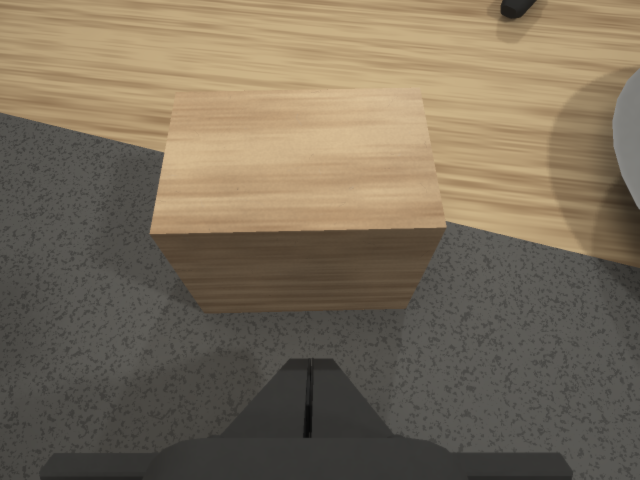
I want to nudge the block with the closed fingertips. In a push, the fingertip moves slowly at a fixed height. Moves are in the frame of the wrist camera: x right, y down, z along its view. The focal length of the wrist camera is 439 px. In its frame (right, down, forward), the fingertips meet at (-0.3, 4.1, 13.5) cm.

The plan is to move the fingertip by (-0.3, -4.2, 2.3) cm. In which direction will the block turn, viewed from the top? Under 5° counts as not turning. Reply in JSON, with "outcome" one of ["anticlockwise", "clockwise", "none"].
{"outcome": "none"}

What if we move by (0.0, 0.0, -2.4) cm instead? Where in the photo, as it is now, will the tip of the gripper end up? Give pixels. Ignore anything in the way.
(309, 402)

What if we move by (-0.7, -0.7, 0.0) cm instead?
(288, 350)
